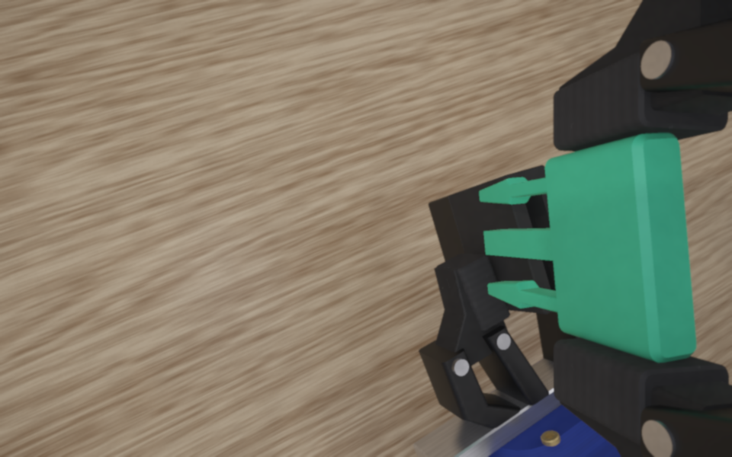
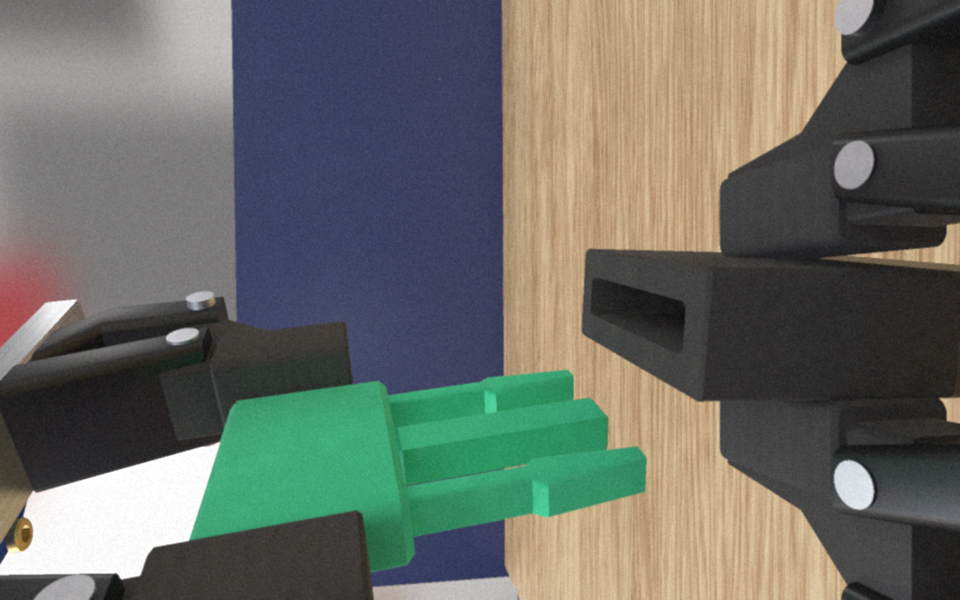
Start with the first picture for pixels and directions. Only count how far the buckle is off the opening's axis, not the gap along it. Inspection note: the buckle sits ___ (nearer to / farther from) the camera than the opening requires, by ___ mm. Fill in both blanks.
Nearer to, 17.1 mm

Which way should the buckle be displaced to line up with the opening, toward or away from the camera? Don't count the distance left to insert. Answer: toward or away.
away

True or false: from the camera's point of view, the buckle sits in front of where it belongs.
True

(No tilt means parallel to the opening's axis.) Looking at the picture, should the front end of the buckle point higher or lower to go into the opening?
lower

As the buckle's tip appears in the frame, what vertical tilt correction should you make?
Tip tilted down

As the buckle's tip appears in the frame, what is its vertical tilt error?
Tip tilted up

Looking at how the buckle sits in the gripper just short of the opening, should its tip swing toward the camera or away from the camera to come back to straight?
Its tip should swing 6° toward the camera.

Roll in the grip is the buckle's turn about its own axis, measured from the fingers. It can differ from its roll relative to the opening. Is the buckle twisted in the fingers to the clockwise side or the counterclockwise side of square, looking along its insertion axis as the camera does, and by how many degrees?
the counterclockwise side, 6 degrees

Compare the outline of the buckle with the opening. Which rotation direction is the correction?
Counterclockwise

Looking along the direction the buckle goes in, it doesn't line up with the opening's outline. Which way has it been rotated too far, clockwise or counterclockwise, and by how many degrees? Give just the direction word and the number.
clockwise 10
